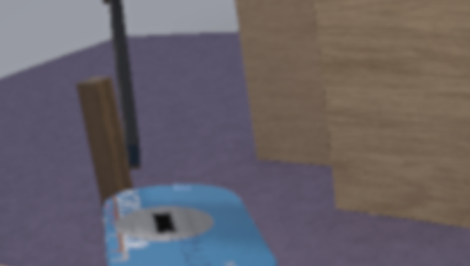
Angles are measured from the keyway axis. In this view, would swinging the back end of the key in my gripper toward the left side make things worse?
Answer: Yes
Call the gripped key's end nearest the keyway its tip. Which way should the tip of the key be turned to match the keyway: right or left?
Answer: Left
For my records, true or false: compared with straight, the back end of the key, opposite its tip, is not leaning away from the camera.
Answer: False
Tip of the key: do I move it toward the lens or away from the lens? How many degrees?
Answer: Away from the lens, 30°
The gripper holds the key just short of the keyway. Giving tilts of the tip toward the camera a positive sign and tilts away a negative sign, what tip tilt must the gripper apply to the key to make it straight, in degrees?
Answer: -30°
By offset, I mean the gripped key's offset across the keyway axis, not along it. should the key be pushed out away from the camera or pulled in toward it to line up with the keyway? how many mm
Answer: pulled in toward the camera, 24.8 mm
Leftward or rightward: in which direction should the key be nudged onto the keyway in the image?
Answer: Rightward
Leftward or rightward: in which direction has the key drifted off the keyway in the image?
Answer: Leftward
